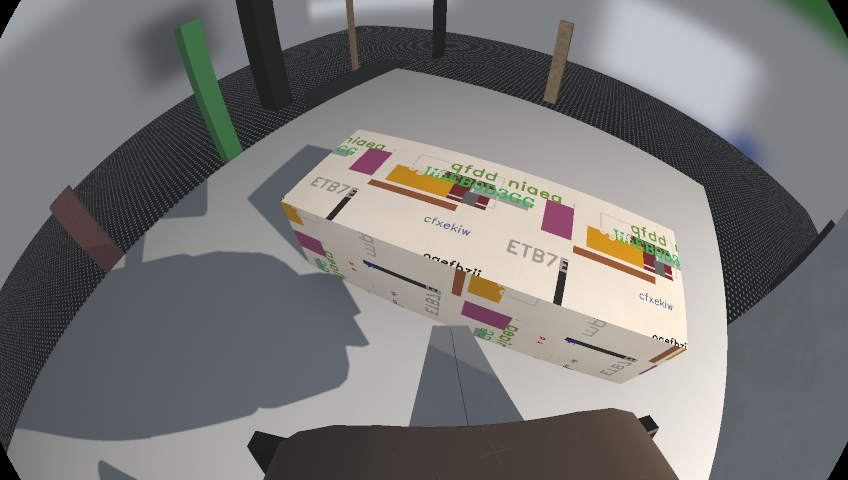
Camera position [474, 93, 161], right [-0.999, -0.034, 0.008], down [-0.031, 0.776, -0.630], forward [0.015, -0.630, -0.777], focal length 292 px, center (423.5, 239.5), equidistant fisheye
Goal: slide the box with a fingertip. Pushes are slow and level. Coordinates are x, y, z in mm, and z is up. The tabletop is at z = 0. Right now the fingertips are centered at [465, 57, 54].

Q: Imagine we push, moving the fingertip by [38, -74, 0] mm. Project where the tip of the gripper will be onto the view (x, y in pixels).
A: [374, 203]

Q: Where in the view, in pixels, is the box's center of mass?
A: [490, 250]

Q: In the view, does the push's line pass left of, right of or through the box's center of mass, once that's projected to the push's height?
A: Left of it

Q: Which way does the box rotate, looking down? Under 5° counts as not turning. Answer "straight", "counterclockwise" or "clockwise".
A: clockwise
